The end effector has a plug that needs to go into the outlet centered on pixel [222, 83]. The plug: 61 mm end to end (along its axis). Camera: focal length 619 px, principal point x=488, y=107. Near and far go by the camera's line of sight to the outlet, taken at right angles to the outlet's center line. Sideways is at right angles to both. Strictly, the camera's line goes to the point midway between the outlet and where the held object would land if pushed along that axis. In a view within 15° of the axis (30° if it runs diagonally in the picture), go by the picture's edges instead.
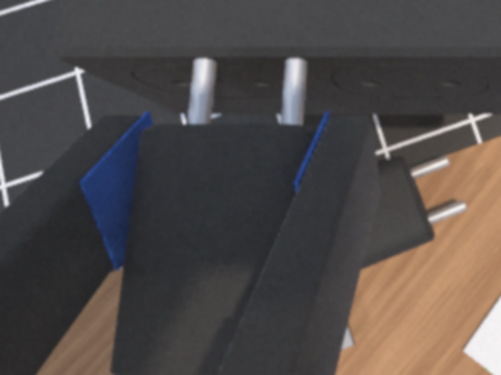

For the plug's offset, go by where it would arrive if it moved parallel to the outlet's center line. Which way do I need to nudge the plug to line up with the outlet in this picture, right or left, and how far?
Left, 6 mm

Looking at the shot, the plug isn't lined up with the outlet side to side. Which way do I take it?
Left

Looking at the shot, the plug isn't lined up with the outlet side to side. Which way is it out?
Right

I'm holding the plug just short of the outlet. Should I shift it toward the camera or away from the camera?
I should shift it away from the camera.

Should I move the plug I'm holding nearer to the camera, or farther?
I should move it farther.

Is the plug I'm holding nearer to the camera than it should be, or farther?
It's nearer than it should be.
